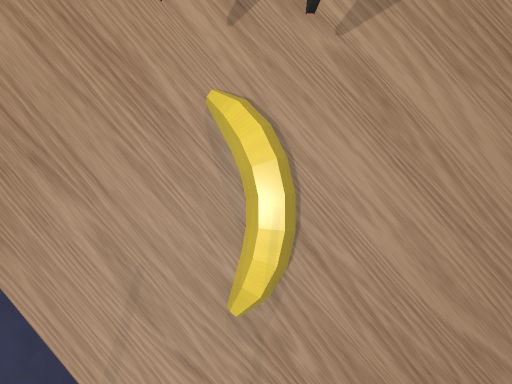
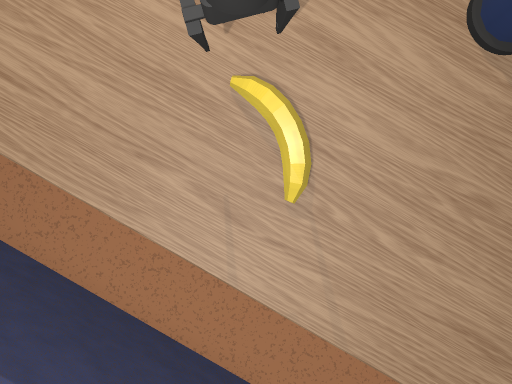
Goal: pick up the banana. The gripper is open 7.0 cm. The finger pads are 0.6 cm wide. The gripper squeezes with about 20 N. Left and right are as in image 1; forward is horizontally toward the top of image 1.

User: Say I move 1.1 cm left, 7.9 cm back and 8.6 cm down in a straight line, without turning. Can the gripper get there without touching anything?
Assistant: No
